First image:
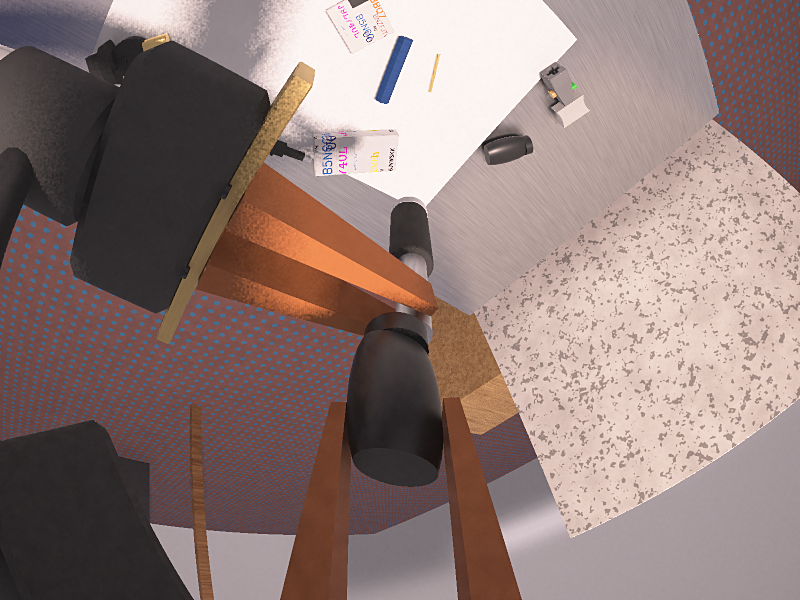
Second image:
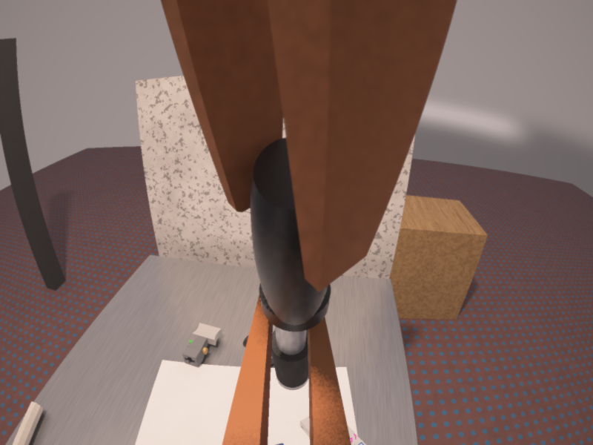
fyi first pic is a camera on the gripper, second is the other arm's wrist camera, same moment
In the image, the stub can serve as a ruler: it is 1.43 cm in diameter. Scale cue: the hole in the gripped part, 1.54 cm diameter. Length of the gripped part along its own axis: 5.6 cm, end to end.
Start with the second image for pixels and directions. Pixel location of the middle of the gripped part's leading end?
x=295, y=301

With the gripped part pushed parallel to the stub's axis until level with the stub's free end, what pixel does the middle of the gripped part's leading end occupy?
x=295, y=306

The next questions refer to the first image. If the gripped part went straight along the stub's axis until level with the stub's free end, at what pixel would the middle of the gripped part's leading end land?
x=395, y=330

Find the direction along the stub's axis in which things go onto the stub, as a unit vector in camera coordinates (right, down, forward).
[0.00, -0.59, 0.81]

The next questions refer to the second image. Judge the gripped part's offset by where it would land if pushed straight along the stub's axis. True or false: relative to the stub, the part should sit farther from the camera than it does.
True

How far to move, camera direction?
7.0 mm away from the camera.

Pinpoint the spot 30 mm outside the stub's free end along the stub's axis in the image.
x=287, y=236

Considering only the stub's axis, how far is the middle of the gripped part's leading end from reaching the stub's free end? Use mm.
3.6 mm

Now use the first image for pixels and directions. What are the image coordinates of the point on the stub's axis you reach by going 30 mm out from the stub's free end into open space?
x=416, y=395

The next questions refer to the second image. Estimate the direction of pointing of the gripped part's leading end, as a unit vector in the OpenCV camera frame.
[0.00, 0.70, 0.71]

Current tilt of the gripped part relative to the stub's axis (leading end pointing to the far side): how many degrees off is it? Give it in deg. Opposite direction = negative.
-1

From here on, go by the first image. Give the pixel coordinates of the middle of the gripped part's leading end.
x=395, y=336

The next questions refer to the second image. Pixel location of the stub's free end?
x=289, y=290

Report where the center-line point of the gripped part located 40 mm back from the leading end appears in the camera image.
x=294, y=219

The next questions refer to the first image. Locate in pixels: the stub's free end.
x=413, y=335

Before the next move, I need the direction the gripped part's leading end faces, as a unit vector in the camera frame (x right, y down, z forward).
[-0.01, -0.59, 0.81]

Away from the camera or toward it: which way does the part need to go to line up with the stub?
away
